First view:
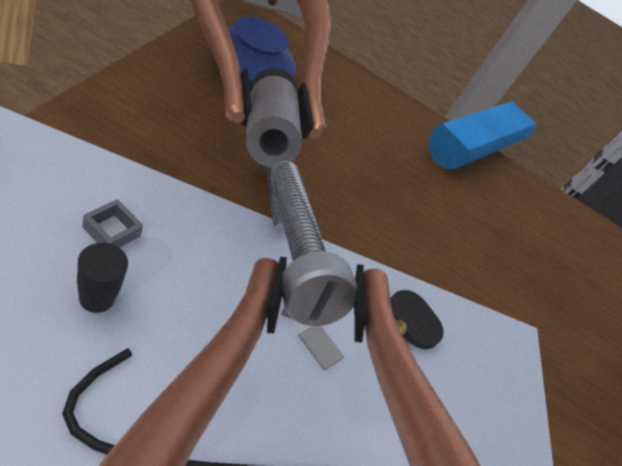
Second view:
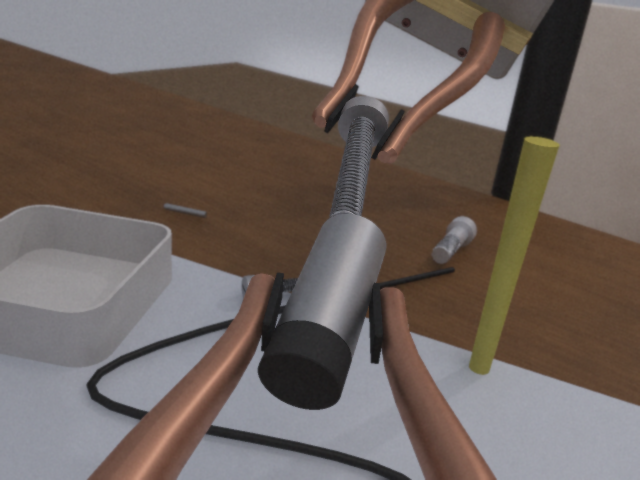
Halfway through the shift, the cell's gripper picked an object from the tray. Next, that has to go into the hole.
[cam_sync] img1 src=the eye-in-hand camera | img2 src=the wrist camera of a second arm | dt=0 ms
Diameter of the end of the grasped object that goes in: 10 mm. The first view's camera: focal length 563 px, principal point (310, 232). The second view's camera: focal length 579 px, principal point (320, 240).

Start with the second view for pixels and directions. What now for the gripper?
Swing the object's tail end 8 deg right, pivoting on its leading end. Move the object 4.4 mm right and 5.2 mm closer to the camera. Then push it straight in.

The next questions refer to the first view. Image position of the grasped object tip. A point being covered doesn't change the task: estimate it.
(284, 173)

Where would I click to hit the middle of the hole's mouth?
(273, 142)

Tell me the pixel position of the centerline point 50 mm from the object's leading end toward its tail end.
(311, 263)

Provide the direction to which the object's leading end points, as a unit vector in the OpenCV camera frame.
[-0.18, -0.57, 0.80]

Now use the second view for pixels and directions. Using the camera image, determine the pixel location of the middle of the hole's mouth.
(352, 241)

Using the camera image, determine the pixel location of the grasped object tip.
(343, 223)

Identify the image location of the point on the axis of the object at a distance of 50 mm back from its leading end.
(360, 137)

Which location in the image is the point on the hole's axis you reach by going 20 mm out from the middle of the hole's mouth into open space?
(367, 202)

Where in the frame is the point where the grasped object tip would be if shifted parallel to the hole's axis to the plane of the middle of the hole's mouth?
(333, 248)

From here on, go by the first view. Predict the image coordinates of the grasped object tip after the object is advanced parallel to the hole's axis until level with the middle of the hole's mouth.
(284, 156)

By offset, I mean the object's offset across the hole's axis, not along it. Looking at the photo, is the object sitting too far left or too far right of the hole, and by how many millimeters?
Too far right, 3.7 mm

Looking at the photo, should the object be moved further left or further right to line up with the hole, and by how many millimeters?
Further left, 3.7 mm
